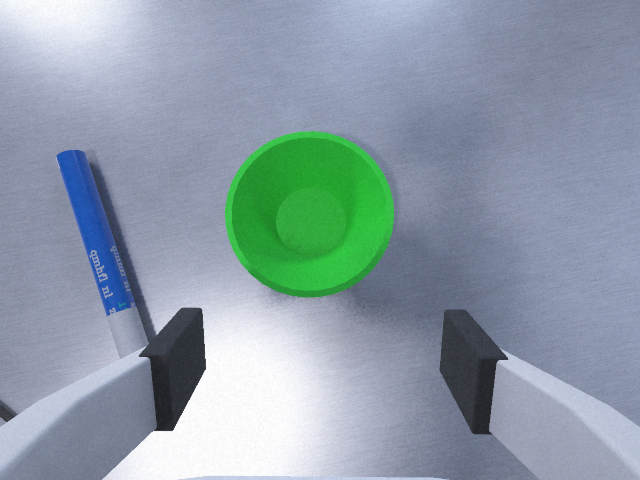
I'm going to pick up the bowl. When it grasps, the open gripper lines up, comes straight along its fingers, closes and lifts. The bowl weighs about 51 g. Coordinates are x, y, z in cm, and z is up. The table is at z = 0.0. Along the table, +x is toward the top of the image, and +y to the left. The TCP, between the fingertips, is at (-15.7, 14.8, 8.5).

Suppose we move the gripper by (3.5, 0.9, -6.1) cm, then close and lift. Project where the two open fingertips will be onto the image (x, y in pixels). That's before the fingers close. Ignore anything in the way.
(224, 259) and (389, 260)

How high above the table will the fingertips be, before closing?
2.4 cm

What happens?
It's held firmly, and lifts cleanly.
